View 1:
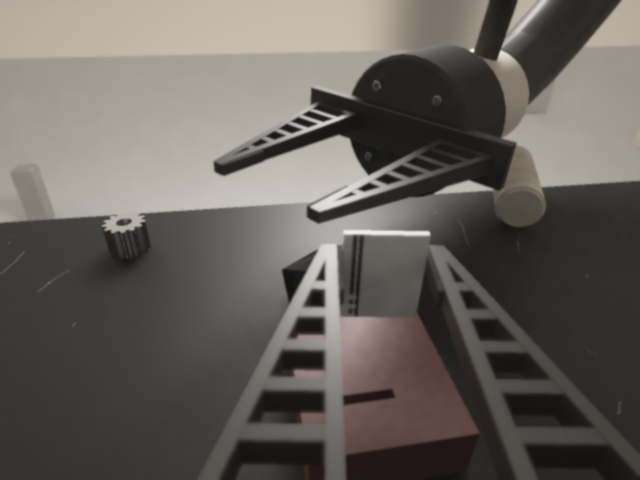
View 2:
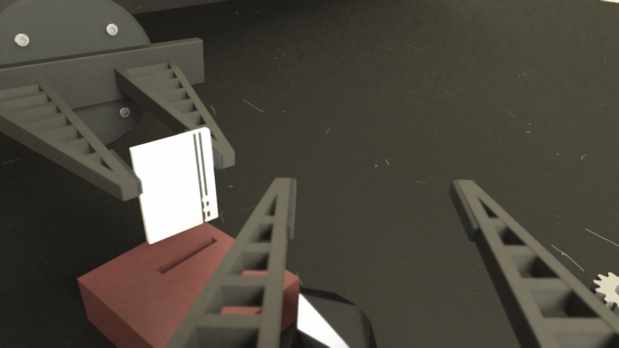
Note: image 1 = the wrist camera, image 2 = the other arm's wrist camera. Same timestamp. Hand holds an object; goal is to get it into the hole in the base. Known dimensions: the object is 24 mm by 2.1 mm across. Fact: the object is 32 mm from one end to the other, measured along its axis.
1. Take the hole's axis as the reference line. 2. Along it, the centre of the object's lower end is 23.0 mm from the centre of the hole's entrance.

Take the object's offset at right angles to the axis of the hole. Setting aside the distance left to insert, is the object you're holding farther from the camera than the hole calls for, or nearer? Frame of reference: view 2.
Nearer
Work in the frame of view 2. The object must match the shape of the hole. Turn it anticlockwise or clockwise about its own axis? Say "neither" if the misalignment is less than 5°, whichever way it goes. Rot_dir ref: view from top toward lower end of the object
Anticlockwise
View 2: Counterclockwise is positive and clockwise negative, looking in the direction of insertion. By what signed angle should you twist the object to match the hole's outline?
+11°
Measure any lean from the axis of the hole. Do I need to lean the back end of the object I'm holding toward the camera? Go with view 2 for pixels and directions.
Yes.
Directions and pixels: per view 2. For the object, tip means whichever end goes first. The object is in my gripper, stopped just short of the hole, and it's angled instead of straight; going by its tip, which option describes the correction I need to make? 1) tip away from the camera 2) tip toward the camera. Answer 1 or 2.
1
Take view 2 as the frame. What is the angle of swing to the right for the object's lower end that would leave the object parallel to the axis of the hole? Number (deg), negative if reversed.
-1
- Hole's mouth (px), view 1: (355, 398)
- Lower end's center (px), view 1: (377, 315)
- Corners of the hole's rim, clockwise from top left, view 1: (314, 399), (392, 388), (395, 398), (316, 409)
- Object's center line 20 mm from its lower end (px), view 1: (382, 266)
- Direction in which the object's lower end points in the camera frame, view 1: [-0.01, 0.81, 0.58]
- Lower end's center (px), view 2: (184, 228)
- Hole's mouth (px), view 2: (188, 254)
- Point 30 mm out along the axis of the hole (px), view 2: (180, 186)
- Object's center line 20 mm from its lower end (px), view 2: (176, 174)
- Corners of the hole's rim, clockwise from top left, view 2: (156, 269), (211, 236), (217, 240), (162, 274)
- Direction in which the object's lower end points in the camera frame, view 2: [0.00, 0.88, 0.47]
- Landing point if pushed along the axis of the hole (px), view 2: (190, 282)
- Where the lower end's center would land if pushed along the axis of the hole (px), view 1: (372, 365)
